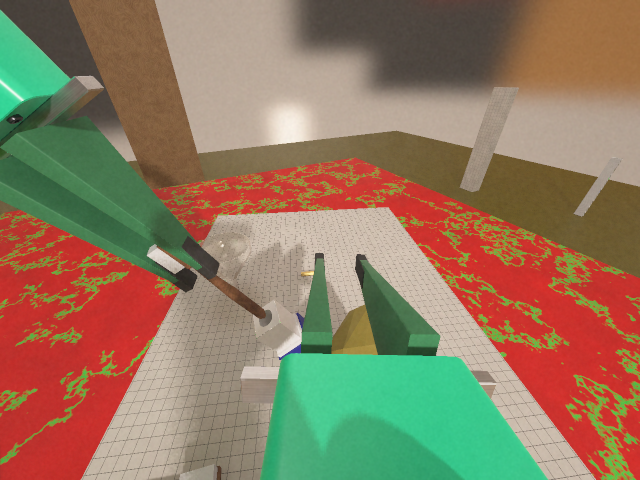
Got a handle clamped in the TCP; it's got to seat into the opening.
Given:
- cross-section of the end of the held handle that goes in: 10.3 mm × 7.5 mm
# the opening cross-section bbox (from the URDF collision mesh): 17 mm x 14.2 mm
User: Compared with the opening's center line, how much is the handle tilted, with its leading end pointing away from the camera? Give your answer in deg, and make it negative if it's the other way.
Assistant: 0.0
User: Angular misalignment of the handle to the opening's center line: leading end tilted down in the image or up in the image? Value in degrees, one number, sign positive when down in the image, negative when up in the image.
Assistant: 0.0
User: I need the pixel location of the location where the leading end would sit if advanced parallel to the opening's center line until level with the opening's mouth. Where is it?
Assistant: (267, 318)
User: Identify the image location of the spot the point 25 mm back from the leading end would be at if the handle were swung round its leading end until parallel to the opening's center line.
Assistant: (246, 302)
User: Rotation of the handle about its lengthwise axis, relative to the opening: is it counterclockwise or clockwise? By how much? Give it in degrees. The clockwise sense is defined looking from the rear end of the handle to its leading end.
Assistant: Hard to tell from this view: somewhere between 19.0 degrees clockwise and 12.0 degrees counterclockwise. I'd look again from closer, or from another side.
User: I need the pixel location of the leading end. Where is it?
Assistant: (263, 315)
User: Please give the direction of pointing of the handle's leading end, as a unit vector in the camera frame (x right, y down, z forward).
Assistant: [0.45, 0.63, 0.63]
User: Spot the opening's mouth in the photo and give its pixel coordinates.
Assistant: (265, 318)
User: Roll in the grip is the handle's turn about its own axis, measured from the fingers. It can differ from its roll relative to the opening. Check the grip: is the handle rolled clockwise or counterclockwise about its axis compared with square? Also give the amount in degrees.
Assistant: Hard to tell from this view: somewhere between 14.0 degrees clockwise and 17.0 degrees counterclockwise. A closer look or another angle would help.
